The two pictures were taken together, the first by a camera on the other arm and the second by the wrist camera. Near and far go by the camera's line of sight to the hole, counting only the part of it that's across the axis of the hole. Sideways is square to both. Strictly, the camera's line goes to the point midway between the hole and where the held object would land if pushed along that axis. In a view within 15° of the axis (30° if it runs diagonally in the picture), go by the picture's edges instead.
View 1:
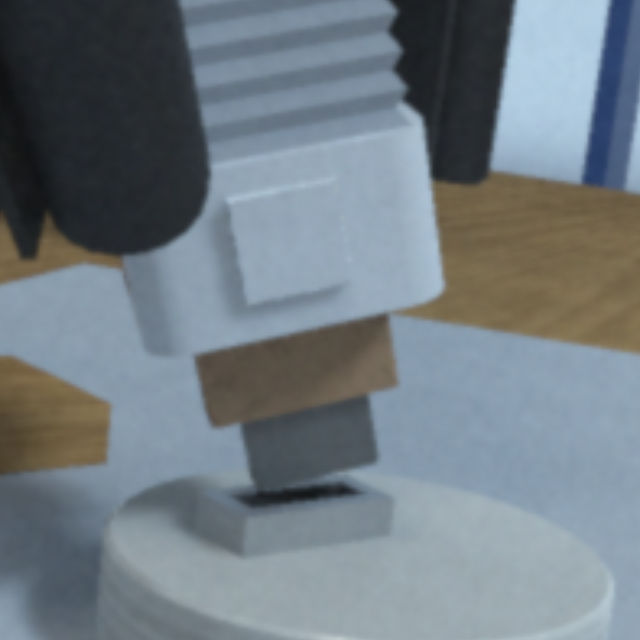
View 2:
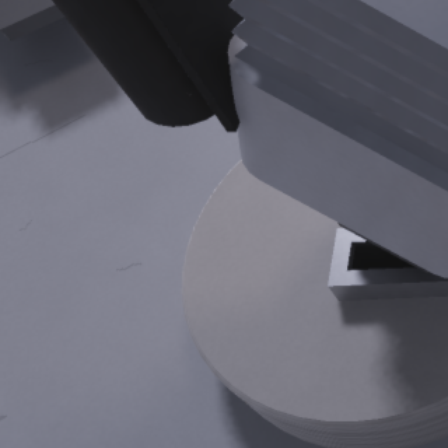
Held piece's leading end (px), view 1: (315, 472)
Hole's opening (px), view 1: (298, 494)
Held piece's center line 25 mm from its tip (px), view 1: (285, 305)
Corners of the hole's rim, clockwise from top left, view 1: (234, 496), (340, 483), (360, 493), (253, 506)
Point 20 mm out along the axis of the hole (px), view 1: (314, 354)
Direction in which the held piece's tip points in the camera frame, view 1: [0.12, 0.89, 0.43]
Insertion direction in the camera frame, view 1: [-0.13, 0.96, 0.24]
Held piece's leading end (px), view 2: (389, 242)
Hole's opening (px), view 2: (404, 253)
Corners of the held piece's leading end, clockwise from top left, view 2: (352, 211), (437, 257), (426, 273), (340, 226)
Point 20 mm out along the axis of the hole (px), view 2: (372, 192)
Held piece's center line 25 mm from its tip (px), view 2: (400, 163)
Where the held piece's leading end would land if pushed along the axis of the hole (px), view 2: (394, 251)
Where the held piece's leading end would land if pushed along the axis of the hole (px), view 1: (312, 494)

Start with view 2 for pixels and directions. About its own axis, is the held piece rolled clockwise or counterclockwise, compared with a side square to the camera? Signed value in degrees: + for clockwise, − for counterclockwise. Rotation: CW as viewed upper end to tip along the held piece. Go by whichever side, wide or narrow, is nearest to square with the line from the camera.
25

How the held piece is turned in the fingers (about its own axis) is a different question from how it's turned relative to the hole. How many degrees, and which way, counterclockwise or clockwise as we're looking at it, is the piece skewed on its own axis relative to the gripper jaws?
21 degrees clockwise

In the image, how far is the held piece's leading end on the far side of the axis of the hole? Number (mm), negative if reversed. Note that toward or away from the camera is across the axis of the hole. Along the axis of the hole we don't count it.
1.5

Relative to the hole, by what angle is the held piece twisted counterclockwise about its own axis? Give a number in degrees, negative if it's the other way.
-25

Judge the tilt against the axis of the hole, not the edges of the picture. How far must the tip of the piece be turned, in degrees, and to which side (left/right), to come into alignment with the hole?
16 degrees, right

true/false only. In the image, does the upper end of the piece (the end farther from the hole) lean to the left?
false

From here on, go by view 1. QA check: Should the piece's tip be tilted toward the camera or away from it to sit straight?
The tip should be tilted 12° toward the camera.

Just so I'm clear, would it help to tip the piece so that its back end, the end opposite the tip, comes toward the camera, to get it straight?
No
